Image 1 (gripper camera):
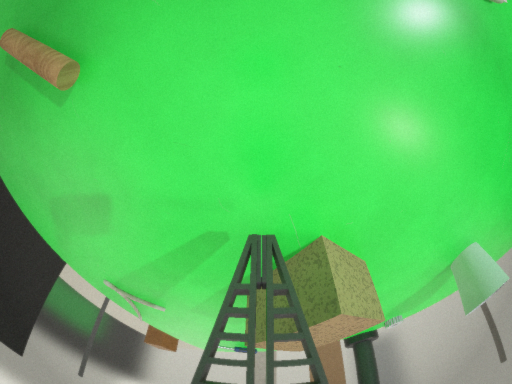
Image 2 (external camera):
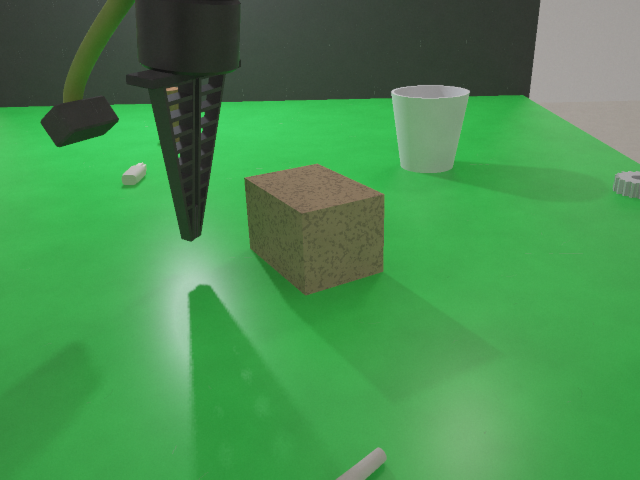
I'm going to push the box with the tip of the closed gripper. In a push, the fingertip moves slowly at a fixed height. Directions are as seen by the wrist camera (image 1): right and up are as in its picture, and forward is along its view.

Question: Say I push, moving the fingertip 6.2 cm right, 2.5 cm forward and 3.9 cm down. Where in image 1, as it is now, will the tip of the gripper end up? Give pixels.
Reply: [343, 278]

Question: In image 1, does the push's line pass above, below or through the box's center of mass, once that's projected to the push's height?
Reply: Above it

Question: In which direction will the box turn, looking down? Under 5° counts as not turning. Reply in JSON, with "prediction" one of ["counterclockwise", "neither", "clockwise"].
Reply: {"prediction": "clockwise"}

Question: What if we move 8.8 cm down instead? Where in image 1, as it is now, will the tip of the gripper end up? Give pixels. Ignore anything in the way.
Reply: [260, 356]

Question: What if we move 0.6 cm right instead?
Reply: [273, 238]
